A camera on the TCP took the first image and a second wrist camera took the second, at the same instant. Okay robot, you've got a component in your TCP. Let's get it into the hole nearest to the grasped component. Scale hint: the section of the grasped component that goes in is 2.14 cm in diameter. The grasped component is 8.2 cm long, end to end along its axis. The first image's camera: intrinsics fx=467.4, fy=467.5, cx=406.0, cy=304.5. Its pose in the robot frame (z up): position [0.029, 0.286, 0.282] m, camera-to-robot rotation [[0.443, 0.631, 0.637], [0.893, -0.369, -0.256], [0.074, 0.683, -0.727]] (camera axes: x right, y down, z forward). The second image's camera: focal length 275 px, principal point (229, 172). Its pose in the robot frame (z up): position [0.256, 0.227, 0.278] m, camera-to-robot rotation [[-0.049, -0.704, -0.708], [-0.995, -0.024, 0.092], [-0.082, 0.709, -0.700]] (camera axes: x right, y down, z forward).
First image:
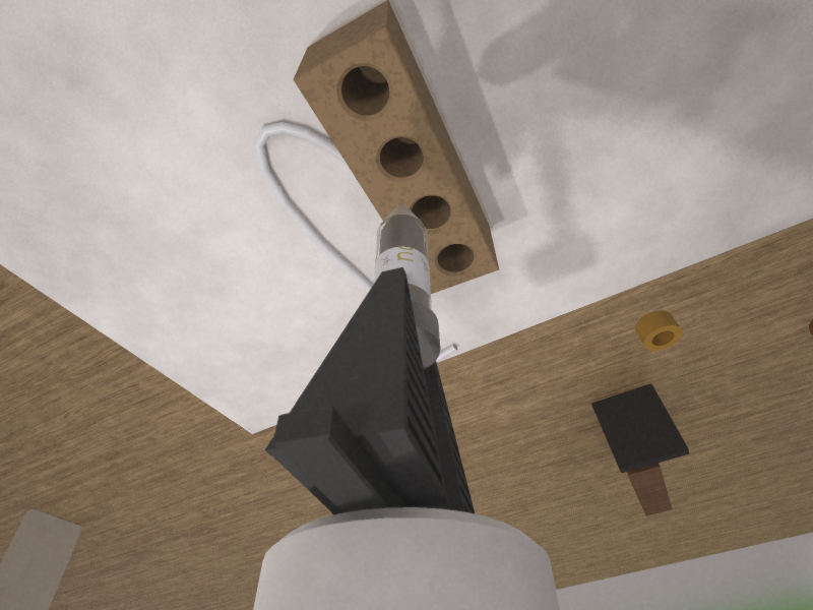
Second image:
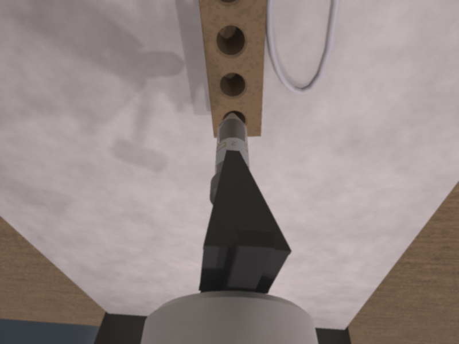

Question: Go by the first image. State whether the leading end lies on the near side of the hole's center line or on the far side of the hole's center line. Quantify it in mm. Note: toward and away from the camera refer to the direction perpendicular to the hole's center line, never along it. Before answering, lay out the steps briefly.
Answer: The first image: leading end at (402, 209), hole at (401, 159)
The second image: leading end at (232, 116), hole at (232, 86)
Let g be the gap along the axis, d the offset away from the first image's camera, and s the offset to the right in the first image
s ≈ 0.3 mm
In the first image it looks 21.6 mm out along the axis: 0.47 g + 0.88 d = 21.6
In the second image it looks 22.1 mm out along the axis: 0.47 g - 0.8 d - 0.37 s = 22.1
Solving: g = 46.6 mm, d = -0.4 mm
Final answer: 0.4 mm to the near side

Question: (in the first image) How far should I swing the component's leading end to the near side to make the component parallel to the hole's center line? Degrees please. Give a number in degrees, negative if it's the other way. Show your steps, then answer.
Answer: If it were straight, the component would be seen about 34° from end-on
It's seen about 34° from end-on
Its tail end leans 34 - 34 = 0°
Final answer: 0

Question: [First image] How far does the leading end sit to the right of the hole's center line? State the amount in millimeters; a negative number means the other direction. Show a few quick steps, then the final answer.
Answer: Leading end at (402, 209), hole at (401, 159)
Gap along the axis ≈ 47.0 mm
Pushed straight in, it lands at (402, 159)
Its miss has a component of 0.5 px right
Scale that way ≈ 1.9 px/mm
Offset = 0.5 / 1.9 = 0.3 mm
Final answer: 0.3
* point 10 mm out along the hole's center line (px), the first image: (401, 169)
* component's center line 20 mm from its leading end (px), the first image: (401, 236)
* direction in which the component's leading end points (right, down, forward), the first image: [-0.01, -0.71, 0.70]
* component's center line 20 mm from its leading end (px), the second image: (232, 131)
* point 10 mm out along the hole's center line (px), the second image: (232, 91)
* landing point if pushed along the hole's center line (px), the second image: (232, 86)
